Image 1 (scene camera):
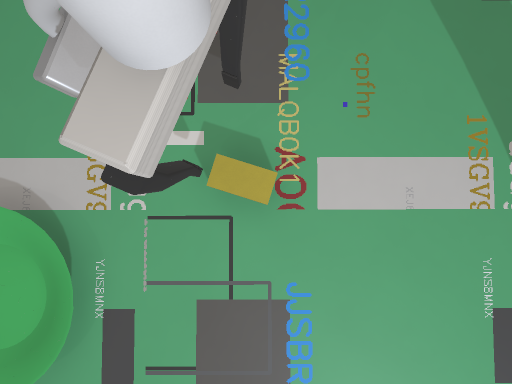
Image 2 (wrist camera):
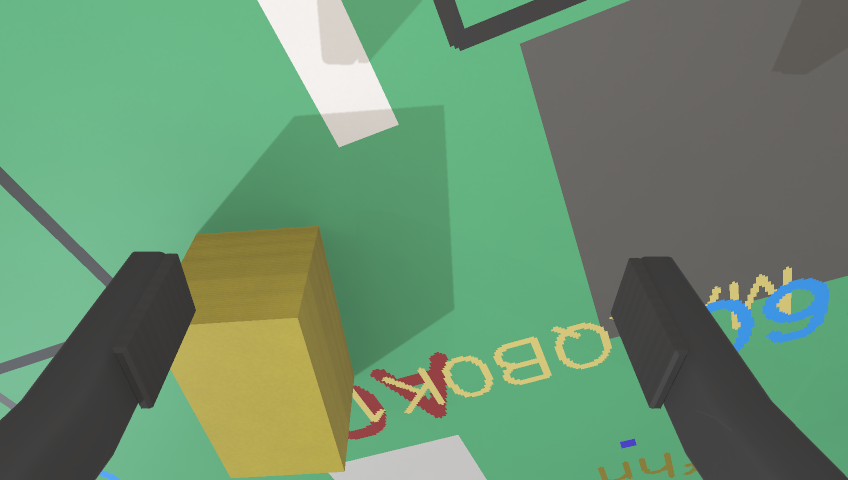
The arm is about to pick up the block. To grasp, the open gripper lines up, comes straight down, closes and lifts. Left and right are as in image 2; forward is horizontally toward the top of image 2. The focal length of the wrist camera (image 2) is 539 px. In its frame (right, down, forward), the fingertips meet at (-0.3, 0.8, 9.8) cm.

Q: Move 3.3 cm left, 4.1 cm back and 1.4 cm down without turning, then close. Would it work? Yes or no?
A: Yes

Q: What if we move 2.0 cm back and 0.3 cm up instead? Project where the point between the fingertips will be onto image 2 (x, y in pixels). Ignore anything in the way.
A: (408, 369)

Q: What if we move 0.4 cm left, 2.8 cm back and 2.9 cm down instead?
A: (391, 288)
